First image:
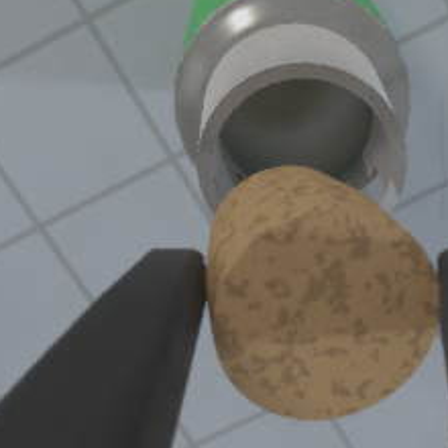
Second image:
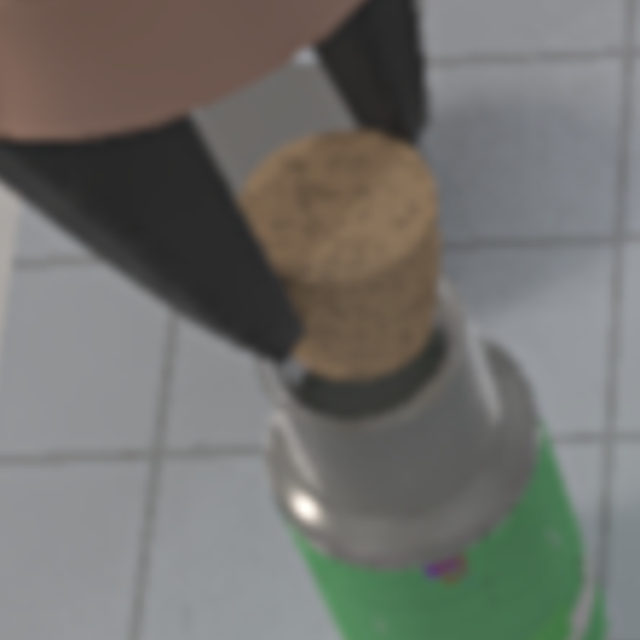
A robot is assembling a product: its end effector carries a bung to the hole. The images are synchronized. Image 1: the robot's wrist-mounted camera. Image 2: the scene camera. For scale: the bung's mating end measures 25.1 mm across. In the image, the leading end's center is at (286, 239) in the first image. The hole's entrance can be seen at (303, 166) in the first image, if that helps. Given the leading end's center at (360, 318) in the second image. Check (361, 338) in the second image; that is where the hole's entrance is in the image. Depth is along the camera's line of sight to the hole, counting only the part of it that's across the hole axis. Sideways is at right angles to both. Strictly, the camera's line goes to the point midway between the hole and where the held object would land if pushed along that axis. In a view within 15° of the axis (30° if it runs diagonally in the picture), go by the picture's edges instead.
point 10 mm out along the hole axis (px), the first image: (306, 191)
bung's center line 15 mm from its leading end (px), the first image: (311, 285)
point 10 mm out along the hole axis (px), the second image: (347, 304)
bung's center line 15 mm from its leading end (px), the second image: (345, 249)
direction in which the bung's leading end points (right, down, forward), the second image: [0.00, 0.69, 0.73]
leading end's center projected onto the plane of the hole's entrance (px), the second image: (380, 369)
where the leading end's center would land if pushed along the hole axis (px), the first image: (282, 200)
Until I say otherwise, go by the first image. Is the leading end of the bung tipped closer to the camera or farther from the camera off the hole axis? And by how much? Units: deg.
0.4° farther
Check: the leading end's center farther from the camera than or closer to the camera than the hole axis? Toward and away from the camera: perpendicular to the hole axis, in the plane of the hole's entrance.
farther
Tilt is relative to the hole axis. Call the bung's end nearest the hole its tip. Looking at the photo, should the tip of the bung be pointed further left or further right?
It should be pointed further right.
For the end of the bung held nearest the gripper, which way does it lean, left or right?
right
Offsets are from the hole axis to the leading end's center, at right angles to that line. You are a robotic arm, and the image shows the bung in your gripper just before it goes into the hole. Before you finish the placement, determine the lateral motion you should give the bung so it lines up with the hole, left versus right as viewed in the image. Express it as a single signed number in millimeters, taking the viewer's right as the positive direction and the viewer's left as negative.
+3.6 mm
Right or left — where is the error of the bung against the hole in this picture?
Left
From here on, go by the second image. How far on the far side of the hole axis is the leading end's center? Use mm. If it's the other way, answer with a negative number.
-5.9
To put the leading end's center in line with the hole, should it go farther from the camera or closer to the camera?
farther
